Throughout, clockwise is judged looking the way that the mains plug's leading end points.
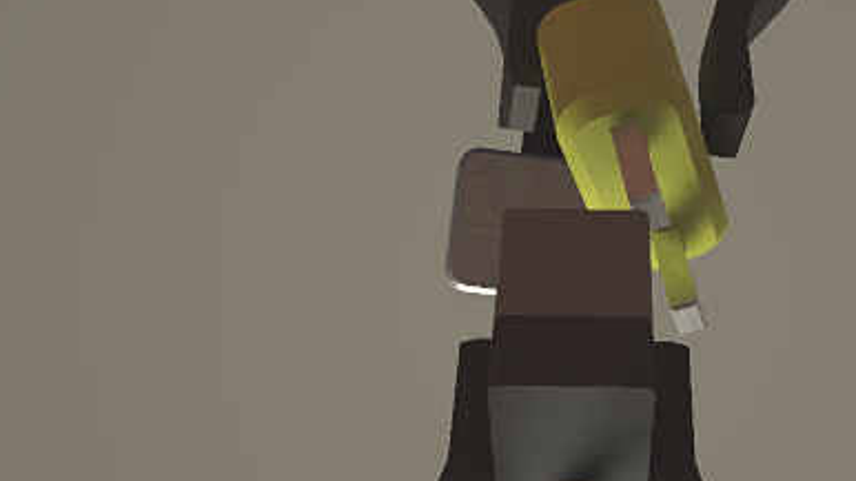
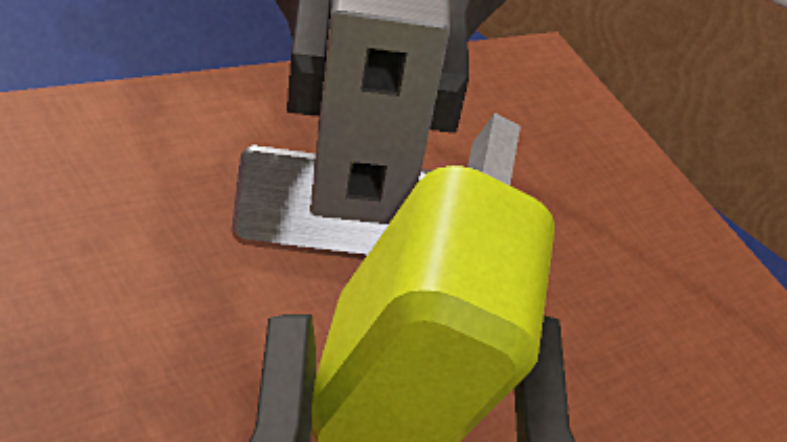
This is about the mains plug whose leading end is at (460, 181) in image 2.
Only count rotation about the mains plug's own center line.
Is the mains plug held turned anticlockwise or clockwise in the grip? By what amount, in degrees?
26° clockwise
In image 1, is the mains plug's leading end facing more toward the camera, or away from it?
Toward
